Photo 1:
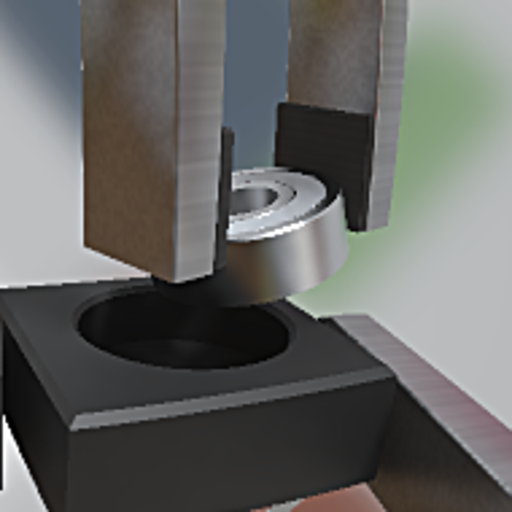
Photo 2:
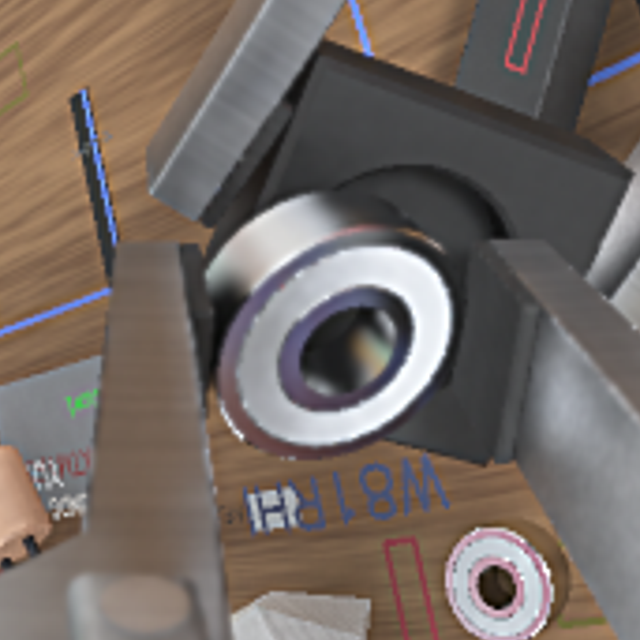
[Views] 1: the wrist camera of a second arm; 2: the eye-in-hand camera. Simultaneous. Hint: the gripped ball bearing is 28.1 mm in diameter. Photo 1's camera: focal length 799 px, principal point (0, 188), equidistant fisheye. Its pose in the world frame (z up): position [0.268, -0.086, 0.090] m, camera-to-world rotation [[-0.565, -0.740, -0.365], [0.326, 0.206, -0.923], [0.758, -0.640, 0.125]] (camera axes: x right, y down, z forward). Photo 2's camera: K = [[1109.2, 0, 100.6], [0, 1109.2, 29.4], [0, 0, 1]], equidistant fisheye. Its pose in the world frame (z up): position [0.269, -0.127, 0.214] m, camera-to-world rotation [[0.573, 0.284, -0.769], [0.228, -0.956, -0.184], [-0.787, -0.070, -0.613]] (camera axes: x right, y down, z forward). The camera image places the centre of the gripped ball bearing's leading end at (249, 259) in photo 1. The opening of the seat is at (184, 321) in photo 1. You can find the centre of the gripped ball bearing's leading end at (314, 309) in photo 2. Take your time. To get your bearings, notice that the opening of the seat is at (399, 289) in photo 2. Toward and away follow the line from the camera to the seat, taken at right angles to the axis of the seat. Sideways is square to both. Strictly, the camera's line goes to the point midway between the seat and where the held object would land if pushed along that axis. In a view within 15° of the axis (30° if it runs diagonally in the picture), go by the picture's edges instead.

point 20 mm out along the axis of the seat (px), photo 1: (194, 174)
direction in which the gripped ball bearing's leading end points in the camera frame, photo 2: [-0.22, -0.28, 0.94]
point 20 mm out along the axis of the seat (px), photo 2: (446, 370)
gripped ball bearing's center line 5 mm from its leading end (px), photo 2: (333, 332)
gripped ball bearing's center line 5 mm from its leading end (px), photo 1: (244, 226)
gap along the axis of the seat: 6.9 mm
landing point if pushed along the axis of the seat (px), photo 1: (245, 306)
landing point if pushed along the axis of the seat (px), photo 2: (304, 283)

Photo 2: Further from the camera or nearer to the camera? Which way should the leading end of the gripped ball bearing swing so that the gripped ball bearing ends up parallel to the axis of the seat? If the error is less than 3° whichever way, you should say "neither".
further

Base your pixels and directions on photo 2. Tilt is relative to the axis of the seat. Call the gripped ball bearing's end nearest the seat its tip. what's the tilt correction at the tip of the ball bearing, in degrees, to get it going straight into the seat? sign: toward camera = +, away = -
-11°

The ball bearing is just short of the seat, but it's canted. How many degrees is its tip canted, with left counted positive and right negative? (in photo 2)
+9°

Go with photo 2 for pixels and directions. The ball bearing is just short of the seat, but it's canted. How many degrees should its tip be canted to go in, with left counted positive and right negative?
-9°

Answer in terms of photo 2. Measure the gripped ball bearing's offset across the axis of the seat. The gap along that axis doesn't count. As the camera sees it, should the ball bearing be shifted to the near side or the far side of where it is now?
the far side

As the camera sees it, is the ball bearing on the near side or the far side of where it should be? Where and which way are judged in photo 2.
the near side
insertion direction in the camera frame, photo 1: [0.00, 0.98, 0.22]

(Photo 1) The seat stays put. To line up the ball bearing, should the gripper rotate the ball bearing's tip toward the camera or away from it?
Rotate the tip 6° toward the camera.

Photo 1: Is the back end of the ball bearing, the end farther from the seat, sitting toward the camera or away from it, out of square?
Toward the camera

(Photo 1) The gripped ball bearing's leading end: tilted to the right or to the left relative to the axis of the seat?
right
